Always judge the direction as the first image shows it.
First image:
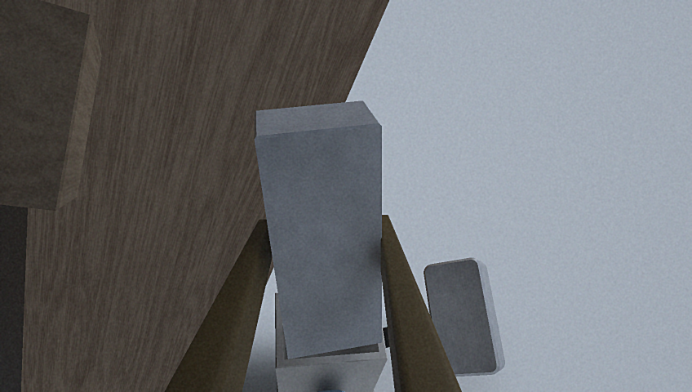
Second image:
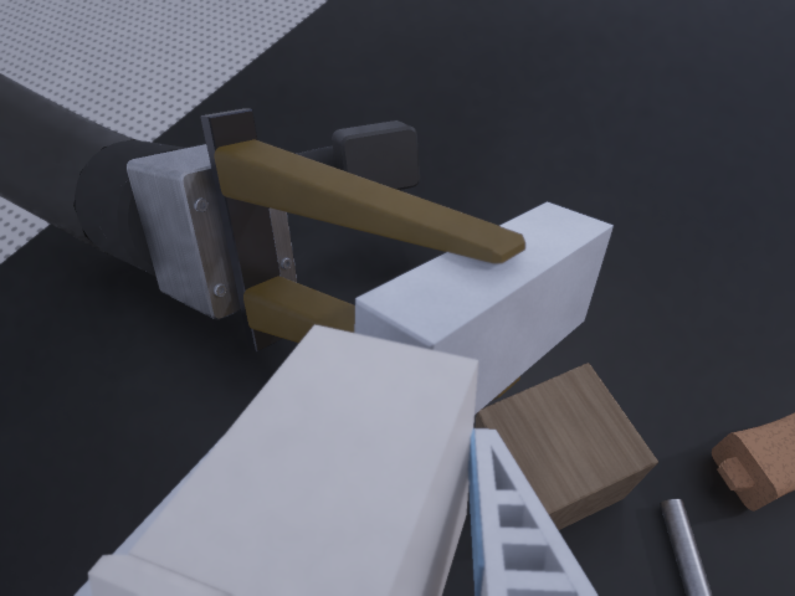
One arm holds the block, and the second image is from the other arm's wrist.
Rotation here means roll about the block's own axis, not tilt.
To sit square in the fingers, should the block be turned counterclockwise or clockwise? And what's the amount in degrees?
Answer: Clockwise, 10 deg
